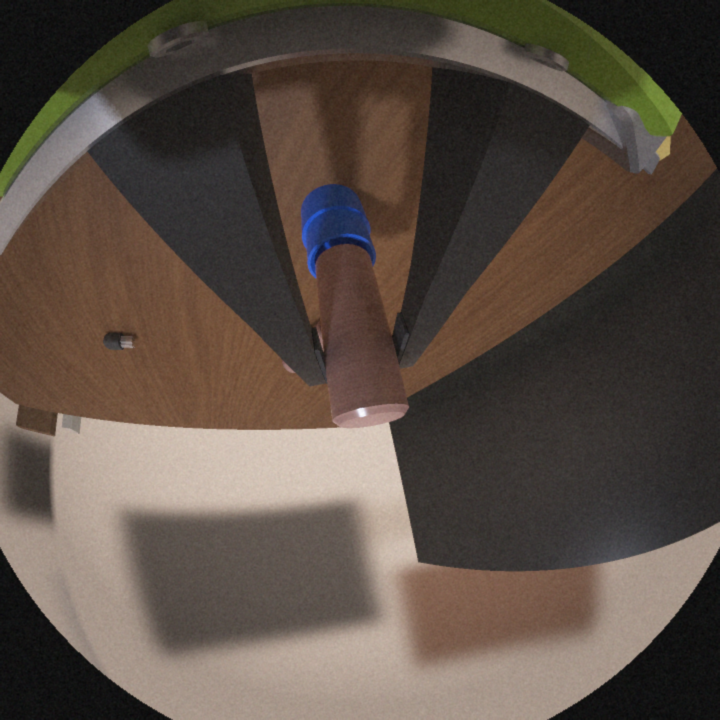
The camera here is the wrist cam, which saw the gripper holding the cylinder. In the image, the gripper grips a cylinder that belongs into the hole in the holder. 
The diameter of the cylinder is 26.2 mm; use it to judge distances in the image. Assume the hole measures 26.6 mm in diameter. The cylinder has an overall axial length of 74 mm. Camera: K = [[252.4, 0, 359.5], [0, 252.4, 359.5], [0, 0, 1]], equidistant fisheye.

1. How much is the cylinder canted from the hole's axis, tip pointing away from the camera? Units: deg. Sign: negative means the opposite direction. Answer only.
-1
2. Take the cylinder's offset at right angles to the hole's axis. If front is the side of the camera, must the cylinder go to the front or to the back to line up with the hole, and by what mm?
To the back, 1.1 mm.
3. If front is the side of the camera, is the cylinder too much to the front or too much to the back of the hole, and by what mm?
Too much to the front, 1.1 mm.
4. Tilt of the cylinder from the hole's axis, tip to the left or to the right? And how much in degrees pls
1 degree right
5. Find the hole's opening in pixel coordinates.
x=342, y=261
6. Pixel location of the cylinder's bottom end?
x=342, y=262
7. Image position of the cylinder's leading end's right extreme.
x=365, y=258
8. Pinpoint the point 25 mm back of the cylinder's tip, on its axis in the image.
x=350, y=303
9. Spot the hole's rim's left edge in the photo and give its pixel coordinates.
x=315, y=267
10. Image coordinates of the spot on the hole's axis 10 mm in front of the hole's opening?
x=345, y=275
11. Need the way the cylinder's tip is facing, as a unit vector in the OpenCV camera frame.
[-0.16, -0.90, 0.41]
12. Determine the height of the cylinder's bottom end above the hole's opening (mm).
2.2
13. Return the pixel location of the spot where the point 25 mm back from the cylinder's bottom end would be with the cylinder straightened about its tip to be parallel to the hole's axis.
x=351, y=302
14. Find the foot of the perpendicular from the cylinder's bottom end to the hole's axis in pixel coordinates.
x=342, y=264
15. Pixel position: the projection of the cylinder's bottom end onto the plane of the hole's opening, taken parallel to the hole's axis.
x=342, y=259
